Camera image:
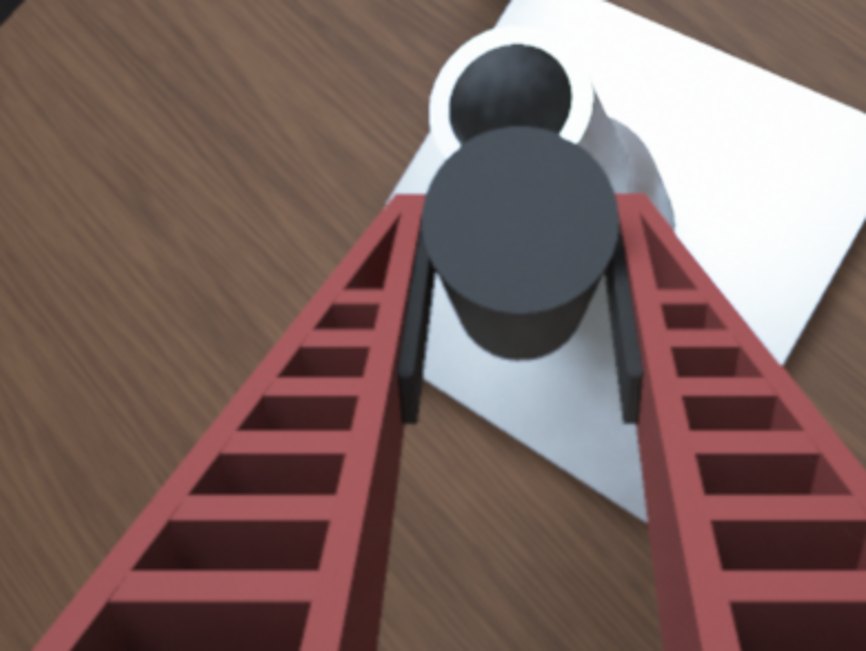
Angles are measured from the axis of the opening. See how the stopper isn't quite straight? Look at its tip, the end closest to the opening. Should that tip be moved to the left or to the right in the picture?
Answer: Right
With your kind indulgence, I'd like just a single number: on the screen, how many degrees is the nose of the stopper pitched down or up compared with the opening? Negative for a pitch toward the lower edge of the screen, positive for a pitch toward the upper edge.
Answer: -3°
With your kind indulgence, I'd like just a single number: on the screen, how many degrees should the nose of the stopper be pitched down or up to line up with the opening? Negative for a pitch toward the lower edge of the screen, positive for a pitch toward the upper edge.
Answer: +3°
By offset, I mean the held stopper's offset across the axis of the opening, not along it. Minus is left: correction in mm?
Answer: -3.3 mm
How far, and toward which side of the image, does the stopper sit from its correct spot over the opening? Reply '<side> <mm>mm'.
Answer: right 3.3mm
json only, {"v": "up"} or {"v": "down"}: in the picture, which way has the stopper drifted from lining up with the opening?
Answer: {"v": "down"}
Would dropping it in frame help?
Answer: No
